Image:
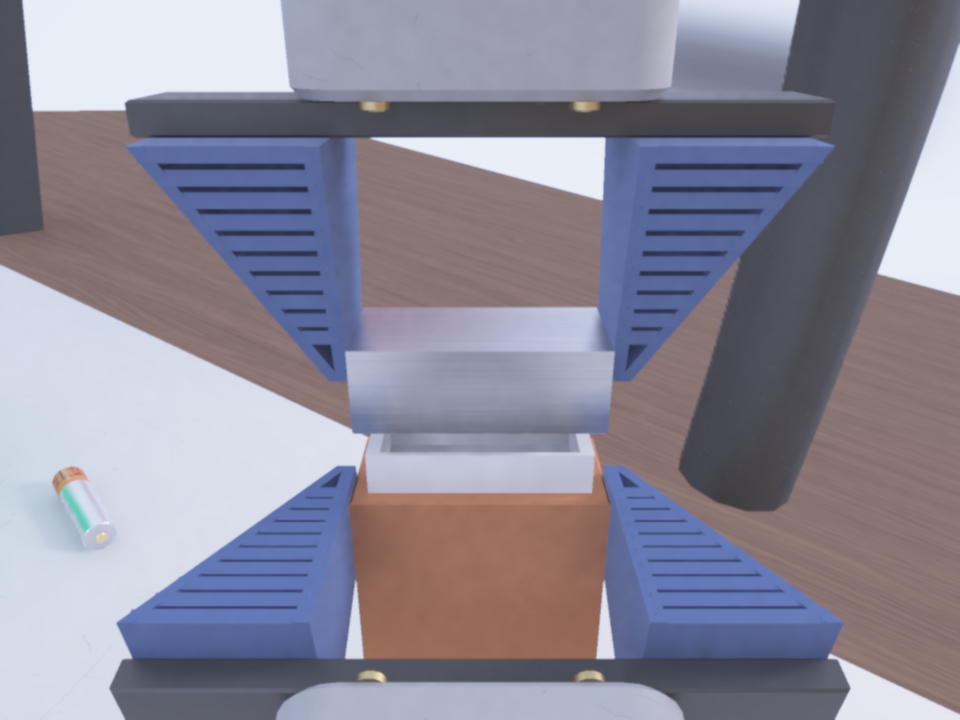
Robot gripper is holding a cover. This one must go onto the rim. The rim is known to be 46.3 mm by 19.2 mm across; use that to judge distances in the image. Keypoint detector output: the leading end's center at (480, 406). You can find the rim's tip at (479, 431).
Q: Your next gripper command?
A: It's lined up and straight, so guide it straight on.

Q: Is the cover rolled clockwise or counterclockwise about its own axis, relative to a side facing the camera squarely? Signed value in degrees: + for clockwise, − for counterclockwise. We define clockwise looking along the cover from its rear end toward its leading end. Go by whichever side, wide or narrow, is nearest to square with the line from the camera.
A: 0
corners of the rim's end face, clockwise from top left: (377, 409), (582, 409), (594, 455), (365, 455)
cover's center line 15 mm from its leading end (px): (480, 341)
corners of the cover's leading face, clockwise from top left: (368, 382), (591, 382), (607, 434), (352, 434)
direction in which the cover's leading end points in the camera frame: [0.00, 0.91, 0.42]
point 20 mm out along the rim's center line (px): (479, 345)
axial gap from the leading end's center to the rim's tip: 6 mm
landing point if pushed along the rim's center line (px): (480, 431)
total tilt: 0°
